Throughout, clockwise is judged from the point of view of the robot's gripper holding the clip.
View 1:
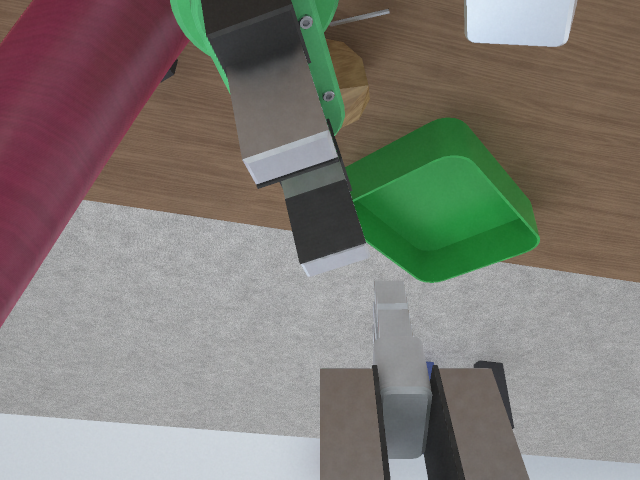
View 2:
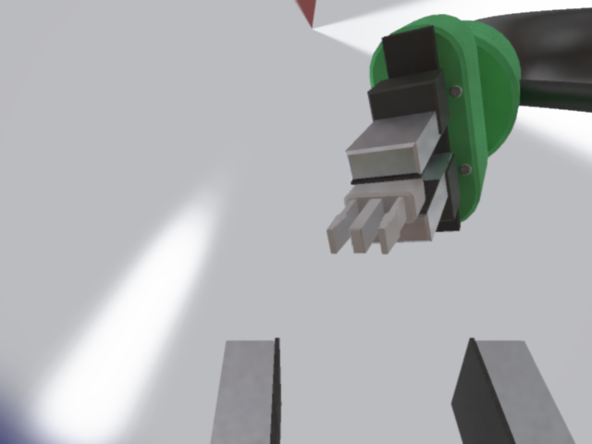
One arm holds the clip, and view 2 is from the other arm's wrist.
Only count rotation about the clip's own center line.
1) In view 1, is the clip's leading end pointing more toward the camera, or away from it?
away
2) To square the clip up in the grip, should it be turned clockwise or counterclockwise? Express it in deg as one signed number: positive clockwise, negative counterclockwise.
2
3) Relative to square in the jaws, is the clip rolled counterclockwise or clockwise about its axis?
counterclockwise
